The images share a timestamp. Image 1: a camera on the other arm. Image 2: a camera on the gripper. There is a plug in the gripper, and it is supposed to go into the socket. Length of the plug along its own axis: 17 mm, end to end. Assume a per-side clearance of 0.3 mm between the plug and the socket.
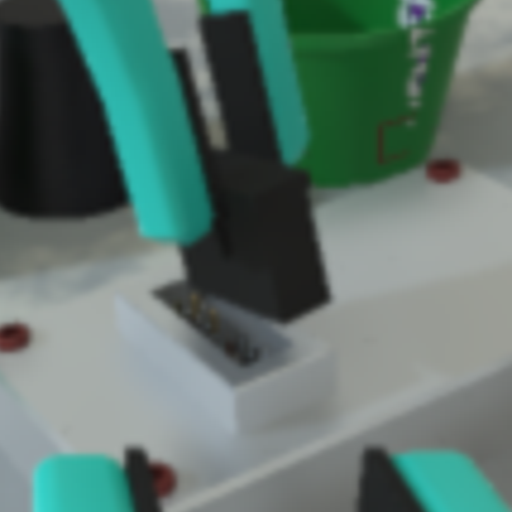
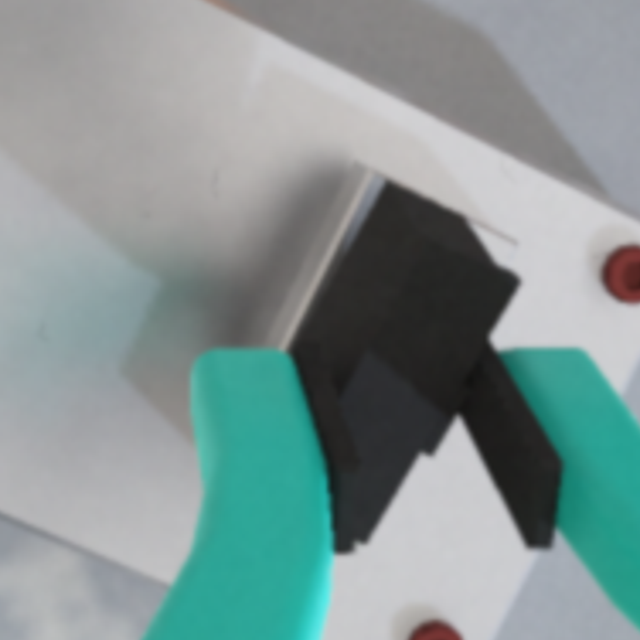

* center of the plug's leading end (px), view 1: x=257, y=295
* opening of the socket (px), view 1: x=219, y=317
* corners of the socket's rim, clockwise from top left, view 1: x=148, y=291, x=199, y=271, x=296, y=345, x=242, y=367
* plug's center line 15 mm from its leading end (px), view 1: x=230, y=185
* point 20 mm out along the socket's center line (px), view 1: x=207, y=177
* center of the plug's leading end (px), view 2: x=359, y=312
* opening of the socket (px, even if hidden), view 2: x=368, y=362
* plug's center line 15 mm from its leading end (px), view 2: x=391, y=386
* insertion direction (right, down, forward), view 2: [-0.13, -0.19, 0.97]
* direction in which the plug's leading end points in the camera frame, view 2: [-0.09, -0.39, 0.91]
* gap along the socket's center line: 3.6 mm
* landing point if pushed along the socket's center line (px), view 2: x=351, y=305
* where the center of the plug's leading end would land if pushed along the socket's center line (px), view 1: x=259, y=319
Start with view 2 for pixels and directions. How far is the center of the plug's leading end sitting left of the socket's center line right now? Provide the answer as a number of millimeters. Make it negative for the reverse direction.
1.6
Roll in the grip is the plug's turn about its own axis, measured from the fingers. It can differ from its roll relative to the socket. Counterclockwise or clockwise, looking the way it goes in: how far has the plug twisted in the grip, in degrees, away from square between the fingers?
clockwise, 25 degrees
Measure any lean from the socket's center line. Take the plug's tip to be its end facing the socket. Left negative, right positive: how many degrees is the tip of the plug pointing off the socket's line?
2°
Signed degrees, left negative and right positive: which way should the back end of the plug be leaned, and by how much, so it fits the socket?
+2°
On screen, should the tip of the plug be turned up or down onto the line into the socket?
down
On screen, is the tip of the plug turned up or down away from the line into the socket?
up
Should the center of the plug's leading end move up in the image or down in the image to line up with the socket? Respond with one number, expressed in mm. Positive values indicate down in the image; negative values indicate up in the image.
5.1
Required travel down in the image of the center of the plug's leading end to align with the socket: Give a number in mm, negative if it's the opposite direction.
5.1
